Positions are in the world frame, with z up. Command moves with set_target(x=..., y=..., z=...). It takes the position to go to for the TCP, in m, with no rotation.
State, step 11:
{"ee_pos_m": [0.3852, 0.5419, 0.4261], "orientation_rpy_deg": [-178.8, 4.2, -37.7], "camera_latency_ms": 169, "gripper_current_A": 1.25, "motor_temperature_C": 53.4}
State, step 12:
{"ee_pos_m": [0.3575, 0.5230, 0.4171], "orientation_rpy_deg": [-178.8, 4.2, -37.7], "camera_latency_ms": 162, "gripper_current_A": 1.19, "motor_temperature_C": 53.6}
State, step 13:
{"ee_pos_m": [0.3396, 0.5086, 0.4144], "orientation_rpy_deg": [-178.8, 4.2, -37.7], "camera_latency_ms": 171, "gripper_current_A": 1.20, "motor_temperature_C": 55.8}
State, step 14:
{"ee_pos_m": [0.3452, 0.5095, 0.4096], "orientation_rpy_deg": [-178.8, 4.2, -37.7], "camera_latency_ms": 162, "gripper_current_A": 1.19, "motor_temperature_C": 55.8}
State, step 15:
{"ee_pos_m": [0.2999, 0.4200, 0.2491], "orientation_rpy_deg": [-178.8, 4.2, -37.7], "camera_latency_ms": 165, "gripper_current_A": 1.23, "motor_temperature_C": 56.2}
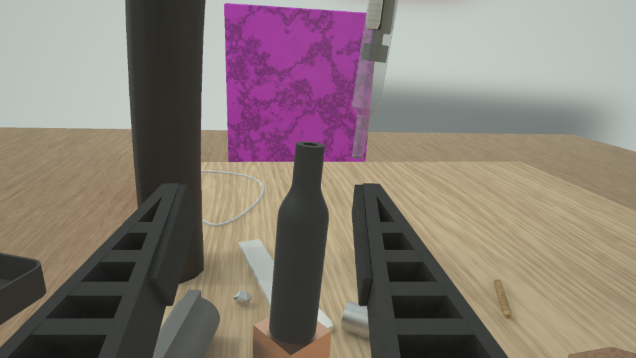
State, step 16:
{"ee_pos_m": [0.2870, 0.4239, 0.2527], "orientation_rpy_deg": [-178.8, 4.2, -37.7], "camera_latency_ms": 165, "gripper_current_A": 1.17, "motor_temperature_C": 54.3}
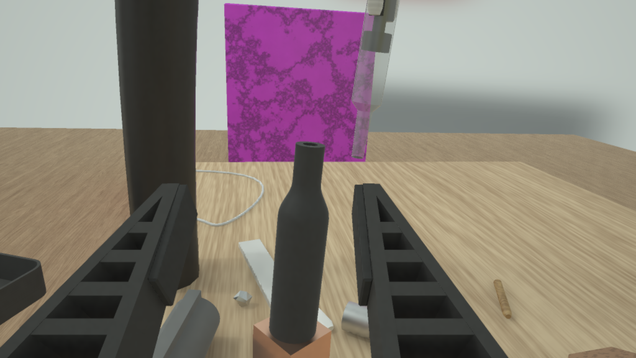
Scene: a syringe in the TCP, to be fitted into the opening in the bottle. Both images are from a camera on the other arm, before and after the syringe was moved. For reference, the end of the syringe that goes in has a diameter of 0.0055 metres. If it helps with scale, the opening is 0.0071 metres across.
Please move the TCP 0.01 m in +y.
set_target(x=0.2870, y=0.4339, z=0.2527)

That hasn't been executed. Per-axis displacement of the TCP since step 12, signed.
[-0.0705, -0.0991, -0.1644]

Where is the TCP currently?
[0.2870, 0.4239, 0.2527]
